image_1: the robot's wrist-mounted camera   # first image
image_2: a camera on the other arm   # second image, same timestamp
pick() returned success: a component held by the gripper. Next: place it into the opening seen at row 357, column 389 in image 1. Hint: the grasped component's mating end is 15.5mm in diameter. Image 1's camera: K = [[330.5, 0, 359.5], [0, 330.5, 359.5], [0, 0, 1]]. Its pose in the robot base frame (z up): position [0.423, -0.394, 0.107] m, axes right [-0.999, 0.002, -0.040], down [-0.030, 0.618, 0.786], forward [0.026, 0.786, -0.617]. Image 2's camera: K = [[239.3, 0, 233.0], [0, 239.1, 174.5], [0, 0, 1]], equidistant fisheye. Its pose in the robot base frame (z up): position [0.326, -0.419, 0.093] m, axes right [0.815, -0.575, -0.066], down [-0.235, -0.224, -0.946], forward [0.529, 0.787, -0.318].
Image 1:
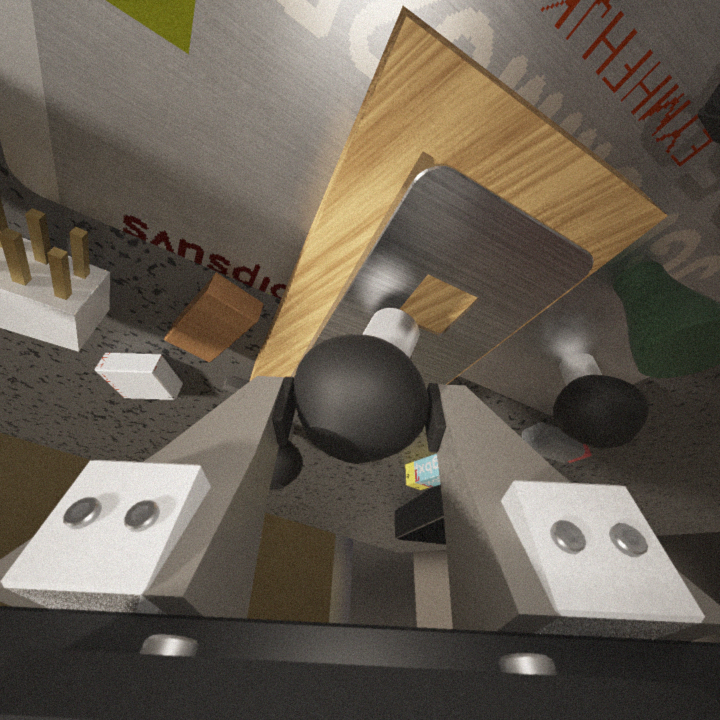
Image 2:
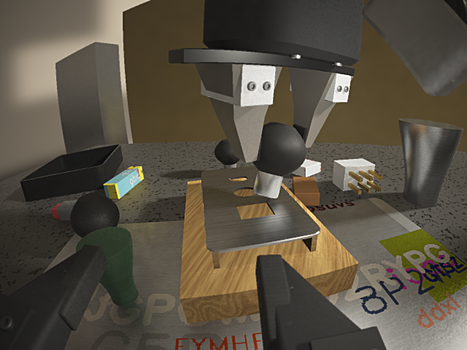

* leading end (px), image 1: (395, 326)
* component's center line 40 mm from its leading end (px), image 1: (339, 436)
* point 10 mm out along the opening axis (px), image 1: (389, 379)
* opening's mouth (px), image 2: (245, 191)
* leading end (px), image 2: (265, 194)
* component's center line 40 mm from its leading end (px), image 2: (281, 129)
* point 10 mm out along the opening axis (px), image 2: (244, 177)
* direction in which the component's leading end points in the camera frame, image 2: [-0.24, 0.97, 0.11]
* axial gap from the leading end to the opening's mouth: 4.3 mm
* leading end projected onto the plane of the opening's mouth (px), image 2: (265, 201)
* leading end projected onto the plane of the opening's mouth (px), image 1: (395, 316)
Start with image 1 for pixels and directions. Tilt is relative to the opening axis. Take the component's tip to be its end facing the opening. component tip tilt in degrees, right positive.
21.2
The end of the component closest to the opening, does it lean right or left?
It leans right.
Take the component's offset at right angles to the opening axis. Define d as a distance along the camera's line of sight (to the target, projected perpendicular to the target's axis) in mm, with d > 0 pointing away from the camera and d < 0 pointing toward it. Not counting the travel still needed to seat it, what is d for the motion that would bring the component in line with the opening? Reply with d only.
20.5
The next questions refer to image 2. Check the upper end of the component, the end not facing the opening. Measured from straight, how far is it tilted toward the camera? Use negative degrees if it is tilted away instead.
-13.7°
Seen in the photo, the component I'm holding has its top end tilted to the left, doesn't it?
No
